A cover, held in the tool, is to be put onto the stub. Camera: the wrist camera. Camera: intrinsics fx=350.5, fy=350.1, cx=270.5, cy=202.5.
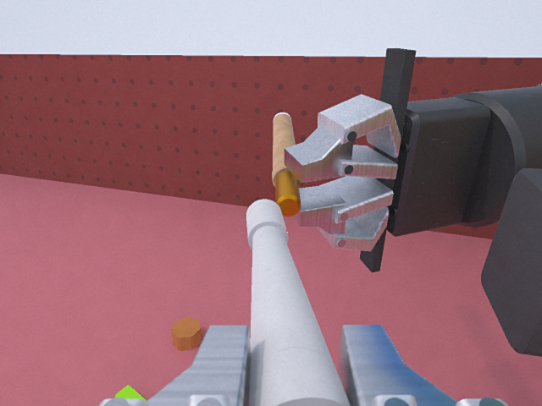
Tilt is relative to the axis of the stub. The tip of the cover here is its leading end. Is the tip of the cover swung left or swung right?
It's swung left.

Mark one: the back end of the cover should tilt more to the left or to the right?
left

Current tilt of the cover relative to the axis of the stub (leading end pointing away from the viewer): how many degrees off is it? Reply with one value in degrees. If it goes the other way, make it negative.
4

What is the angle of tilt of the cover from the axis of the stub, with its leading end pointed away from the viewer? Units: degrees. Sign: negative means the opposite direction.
4

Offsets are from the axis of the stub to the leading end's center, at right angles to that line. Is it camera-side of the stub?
No.

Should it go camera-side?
Yes.
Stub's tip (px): (288, 207)
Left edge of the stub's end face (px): (278, 207)
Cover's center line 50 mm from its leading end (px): (277, 289)
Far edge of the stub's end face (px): (288, 215)
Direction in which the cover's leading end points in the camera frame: [-0.10, -0.41, 0.91]
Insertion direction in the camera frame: [0.01, -0.47, 0.88]
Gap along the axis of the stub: 1.1 mm
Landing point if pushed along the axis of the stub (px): (264, 213)
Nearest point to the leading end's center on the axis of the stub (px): (288, 208)
